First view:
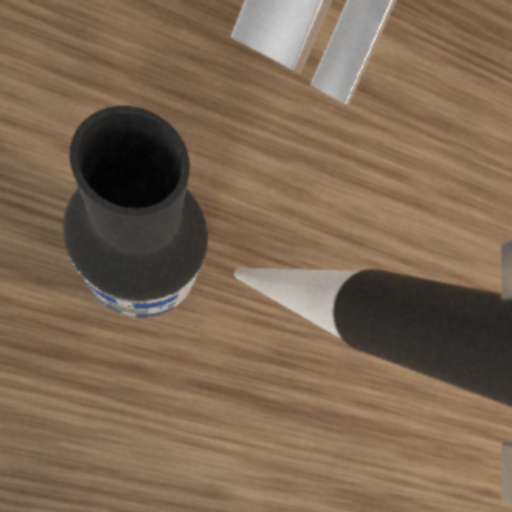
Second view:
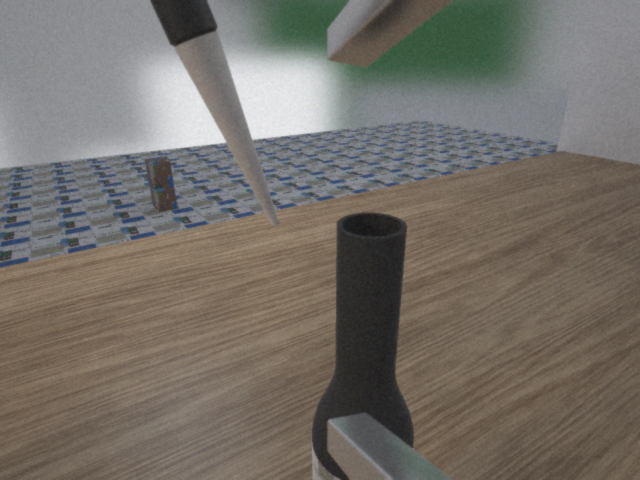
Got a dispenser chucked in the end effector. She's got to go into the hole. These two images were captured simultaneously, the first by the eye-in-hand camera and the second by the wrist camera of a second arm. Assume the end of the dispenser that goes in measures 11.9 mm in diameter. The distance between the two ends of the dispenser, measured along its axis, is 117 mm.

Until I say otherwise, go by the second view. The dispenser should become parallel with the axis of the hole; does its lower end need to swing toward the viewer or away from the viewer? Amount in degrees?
toward, 3 degrees
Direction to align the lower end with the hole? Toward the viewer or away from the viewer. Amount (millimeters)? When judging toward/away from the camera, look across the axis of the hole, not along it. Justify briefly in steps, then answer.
The second view: lower end at (275, 224), hole at (371, 224)
The first view: lower end at (239, 273), hole at (131, 160)
Let g be the gap along the axis, d the offset away from the second view's camera, and s the offset to the right in the second view
s ≈ -29.7 mm
In the second view it looks -1.1 mm out along the axis: 0.93 g + 0.37 d + 0.05 s = -1.1
In the first view it looks 18.7 mm across the axis (right is positive): -0.79 d - 0.62 s = 18.7
Solving: g = 0.6 mm, d = -0.4 mm
=> away, 0.4 mm
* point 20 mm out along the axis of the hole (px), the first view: (128, 132)
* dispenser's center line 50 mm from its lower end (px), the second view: (203, 58)
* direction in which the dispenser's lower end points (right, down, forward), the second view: [0.33, 0.84, 0.43]
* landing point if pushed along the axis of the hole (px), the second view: (275, 225)
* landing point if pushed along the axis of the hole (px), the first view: (239, 273)
